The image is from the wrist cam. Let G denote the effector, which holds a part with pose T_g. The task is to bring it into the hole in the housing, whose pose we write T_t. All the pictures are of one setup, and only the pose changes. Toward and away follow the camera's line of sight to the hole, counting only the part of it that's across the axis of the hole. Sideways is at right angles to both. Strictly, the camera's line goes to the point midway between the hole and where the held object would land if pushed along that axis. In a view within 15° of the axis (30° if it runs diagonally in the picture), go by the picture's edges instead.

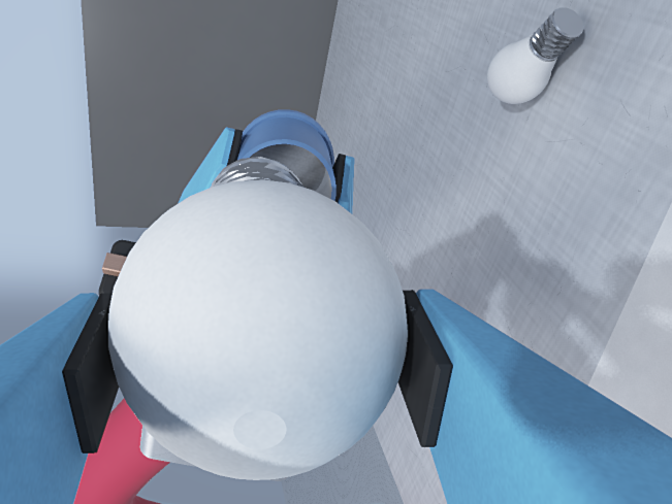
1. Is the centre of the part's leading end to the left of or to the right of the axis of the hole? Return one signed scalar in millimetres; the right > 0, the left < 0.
-6
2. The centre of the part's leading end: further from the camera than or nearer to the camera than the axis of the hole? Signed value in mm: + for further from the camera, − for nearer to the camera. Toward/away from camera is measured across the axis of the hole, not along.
-1
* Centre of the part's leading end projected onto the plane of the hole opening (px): (260, 187)

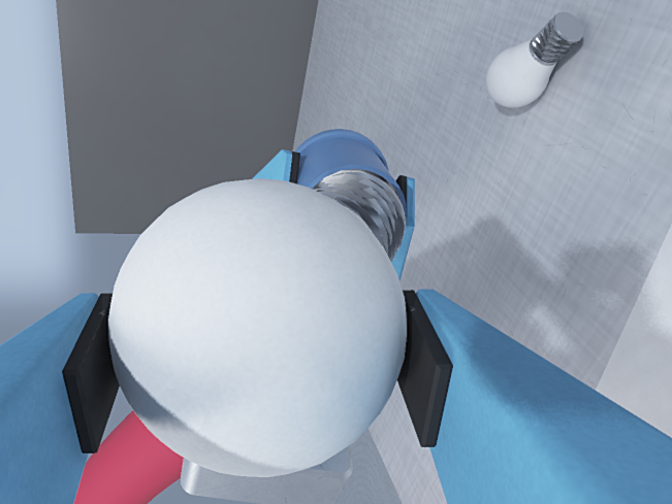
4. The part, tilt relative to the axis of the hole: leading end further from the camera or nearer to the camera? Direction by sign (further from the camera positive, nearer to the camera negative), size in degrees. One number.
14
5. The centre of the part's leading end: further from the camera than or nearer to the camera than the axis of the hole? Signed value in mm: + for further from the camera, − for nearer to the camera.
-3
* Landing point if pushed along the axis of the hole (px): (350, 209)

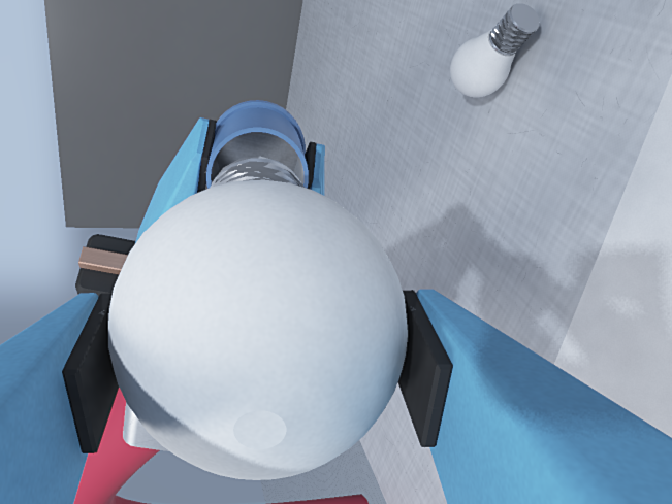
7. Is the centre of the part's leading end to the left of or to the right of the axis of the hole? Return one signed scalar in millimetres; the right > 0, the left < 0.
0
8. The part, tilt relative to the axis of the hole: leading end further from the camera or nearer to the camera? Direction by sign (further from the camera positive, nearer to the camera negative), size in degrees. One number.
0
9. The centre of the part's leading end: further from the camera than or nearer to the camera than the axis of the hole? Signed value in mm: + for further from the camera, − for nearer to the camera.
0
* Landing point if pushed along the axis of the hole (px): (257, 178)

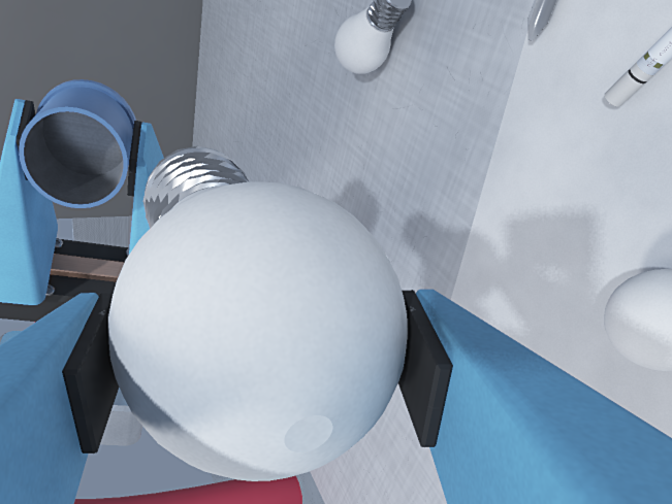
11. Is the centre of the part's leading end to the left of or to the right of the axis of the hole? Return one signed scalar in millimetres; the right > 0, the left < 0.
32
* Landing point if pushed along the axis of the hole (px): (192, 157)
